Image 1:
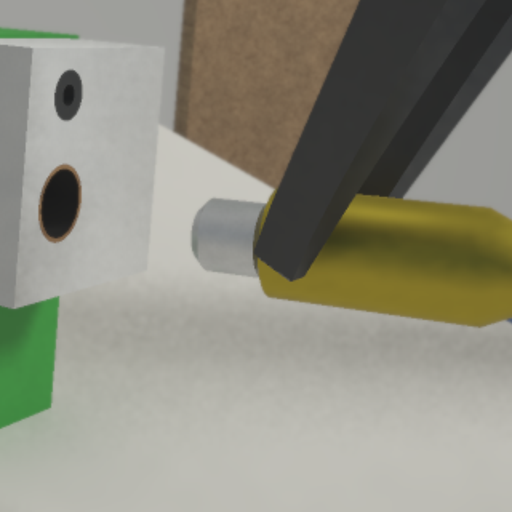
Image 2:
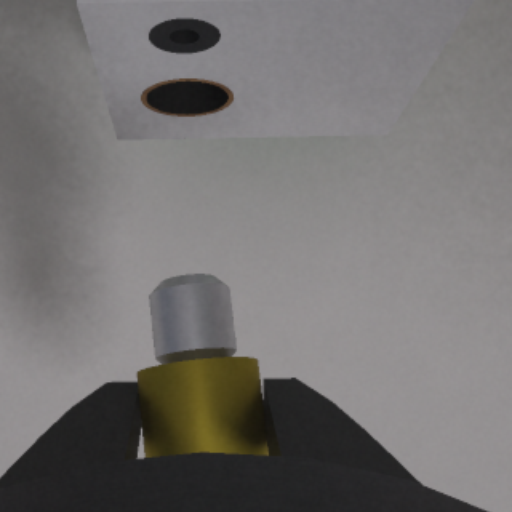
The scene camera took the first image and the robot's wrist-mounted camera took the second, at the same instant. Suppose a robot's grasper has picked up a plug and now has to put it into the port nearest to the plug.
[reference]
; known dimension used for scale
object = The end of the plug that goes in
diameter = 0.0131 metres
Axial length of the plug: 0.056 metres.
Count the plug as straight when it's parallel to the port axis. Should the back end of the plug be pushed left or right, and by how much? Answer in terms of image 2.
Left, 5°

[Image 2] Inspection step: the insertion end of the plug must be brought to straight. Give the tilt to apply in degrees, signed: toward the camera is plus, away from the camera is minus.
3°

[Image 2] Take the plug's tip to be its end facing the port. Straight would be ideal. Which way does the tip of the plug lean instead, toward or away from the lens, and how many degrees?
Away from the lens, 3°
